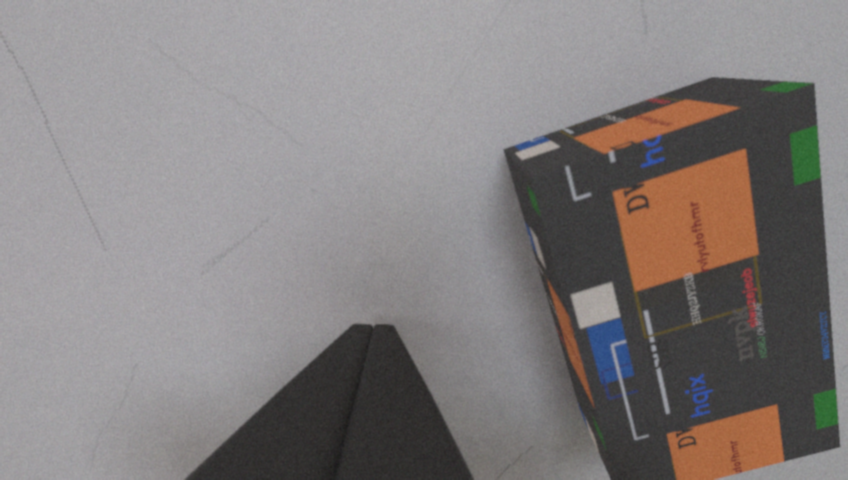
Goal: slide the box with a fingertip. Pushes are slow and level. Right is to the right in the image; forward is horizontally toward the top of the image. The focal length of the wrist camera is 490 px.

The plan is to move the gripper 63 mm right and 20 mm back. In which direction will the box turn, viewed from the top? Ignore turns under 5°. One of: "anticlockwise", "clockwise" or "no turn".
anticlockwise
